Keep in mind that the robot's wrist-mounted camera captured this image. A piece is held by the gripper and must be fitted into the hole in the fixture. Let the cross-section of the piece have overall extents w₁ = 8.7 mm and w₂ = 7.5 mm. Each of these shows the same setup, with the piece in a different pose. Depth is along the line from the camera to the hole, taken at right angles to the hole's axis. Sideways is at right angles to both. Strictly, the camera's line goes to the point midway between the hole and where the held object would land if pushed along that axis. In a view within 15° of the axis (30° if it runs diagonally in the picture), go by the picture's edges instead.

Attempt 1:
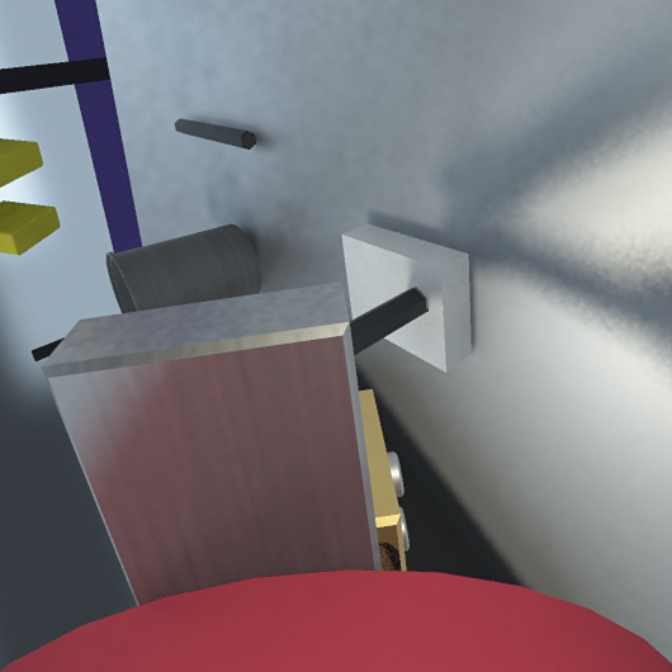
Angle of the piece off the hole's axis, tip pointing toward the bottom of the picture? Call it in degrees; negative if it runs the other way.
0.0
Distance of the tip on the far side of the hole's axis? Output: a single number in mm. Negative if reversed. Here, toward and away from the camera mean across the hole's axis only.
0
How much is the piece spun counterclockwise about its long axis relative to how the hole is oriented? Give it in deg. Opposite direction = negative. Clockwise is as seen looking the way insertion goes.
0.0
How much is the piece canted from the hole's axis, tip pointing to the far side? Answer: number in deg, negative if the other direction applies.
0.0
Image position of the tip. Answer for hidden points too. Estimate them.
(417, 300)
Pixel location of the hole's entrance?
(417, 300)
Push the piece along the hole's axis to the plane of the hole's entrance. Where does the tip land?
(417, 300)

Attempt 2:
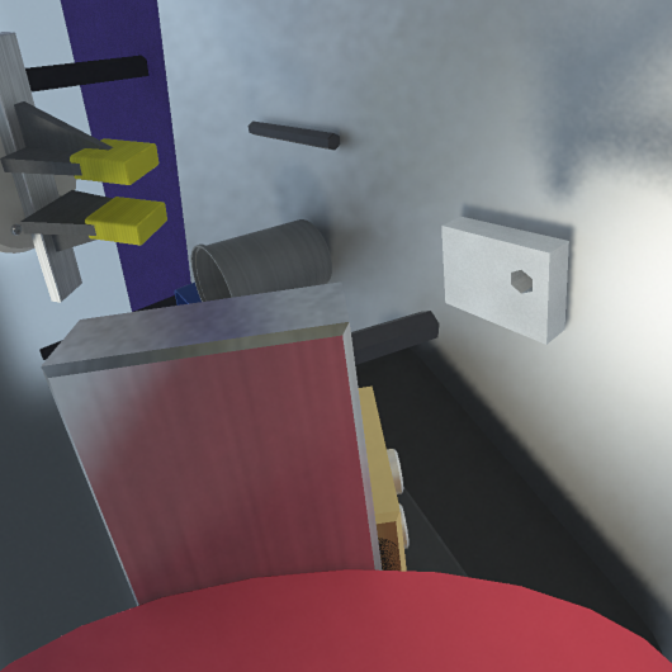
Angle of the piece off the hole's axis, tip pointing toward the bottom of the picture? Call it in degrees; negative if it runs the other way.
11.4
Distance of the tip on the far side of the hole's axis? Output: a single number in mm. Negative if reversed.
-2
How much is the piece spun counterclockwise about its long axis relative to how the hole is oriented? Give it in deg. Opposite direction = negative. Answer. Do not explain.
-4.1
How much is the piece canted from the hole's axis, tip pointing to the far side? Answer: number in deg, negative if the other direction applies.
-1.7
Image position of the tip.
(431, 323)
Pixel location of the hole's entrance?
(521, 281)
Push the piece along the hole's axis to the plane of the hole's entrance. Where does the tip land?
(518, 269)

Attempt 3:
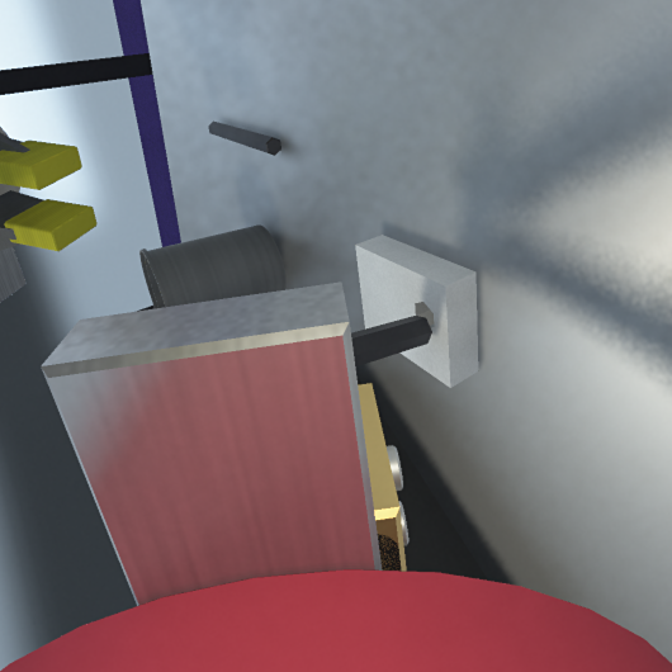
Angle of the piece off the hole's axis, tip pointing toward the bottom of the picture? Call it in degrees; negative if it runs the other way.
7.9
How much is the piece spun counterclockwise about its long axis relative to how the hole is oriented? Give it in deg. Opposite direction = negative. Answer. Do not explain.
-16.1
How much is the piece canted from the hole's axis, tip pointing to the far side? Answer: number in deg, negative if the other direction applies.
8.8
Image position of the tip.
(422, 328)
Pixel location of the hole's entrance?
(424, 315)
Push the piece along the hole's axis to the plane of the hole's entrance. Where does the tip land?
(428, 326)

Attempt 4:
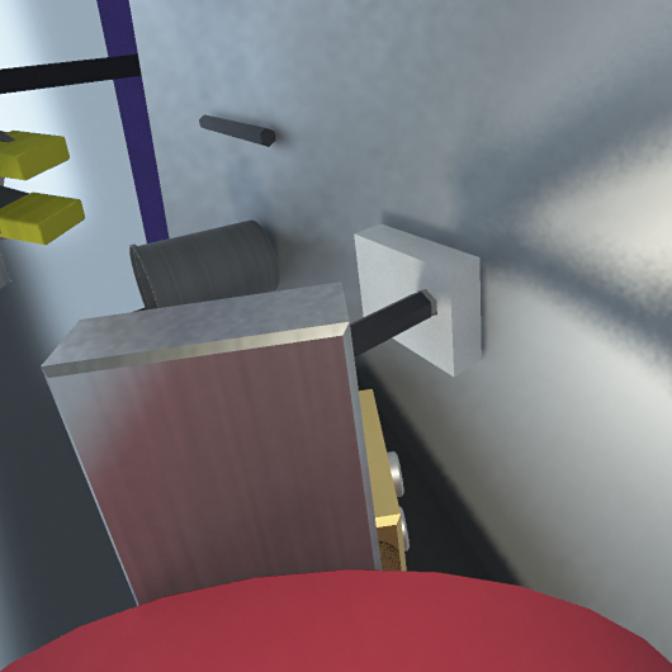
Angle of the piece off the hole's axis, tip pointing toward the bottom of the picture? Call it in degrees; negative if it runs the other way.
0.0
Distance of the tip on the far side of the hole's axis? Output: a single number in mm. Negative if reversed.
0
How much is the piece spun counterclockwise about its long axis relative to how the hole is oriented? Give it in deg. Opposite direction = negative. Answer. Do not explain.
0.0
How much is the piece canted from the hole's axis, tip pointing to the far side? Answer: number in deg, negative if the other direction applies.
0.0
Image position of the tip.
(423, 304)
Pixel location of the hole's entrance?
(426, 302)
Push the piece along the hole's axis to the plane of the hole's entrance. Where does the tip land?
(426, 302)

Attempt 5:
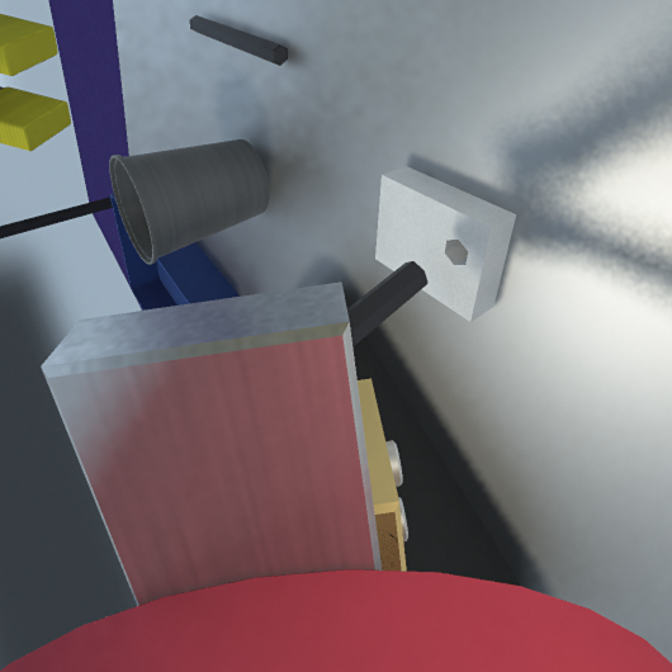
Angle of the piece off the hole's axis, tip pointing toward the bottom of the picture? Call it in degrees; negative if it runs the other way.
-10.2
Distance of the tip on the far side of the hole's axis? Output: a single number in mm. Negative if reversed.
0
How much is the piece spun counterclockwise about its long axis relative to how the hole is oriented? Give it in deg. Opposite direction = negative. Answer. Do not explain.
11.9
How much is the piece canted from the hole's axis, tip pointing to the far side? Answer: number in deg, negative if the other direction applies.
-12.7
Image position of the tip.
(417, 271)
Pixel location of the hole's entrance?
(456, 252)
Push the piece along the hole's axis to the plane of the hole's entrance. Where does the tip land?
(455, 252)

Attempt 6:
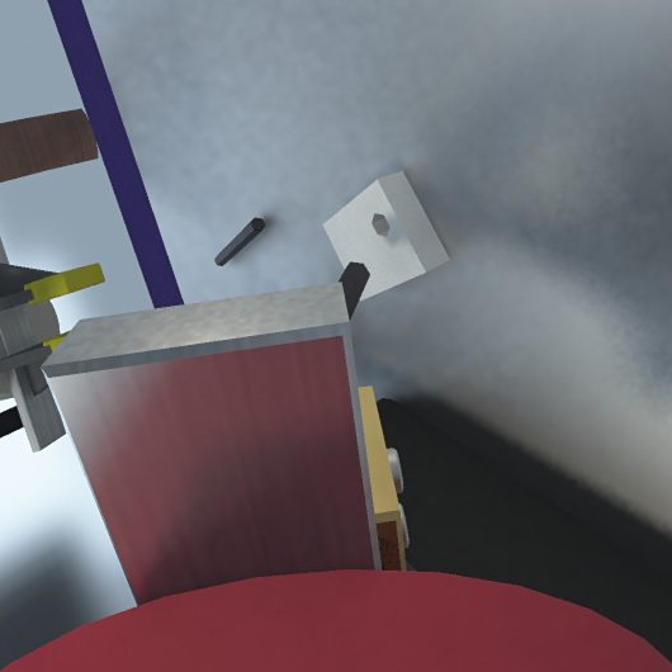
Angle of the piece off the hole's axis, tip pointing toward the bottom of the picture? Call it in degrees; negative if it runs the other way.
-20.7
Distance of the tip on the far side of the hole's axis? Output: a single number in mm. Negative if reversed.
0
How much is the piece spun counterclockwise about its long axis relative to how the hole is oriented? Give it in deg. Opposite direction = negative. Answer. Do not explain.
-11.5
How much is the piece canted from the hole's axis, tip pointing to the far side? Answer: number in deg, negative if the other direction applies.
26.8
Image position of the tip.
(357, 271)
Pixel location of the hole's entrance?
(380, 225)
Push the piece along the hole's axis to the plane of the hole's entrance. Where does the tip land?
(394, 254)

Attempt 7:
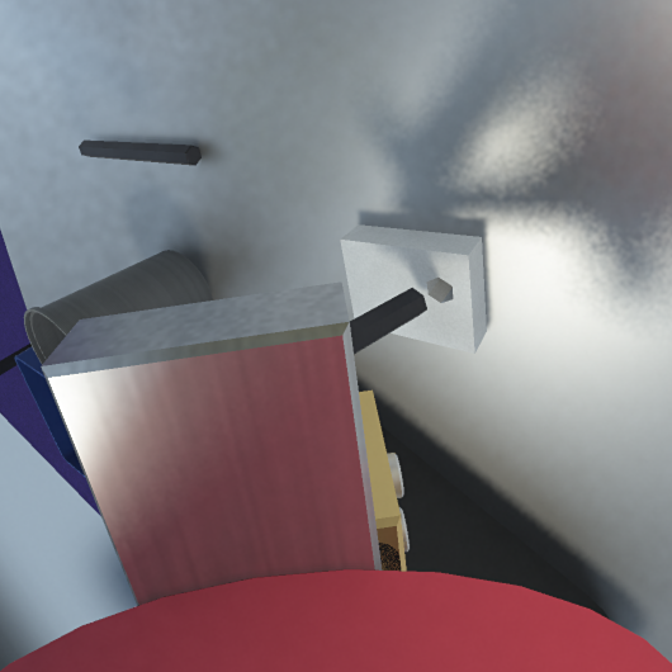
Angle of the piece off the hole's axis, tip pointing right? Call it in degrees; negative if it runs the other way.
17.0
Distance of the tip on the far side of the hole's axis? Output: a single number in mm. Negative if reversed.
2
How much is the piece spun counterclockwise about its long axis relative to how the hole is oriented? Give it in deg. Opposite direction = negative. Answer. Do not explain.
14.8
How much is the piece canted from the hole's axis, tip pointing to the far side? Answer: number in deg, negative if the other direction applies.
-7.6
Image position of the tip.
(417, 300)
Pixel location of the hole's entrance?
(439, 290)
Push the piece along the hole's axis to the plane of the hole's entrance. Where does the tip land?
(426, 288)
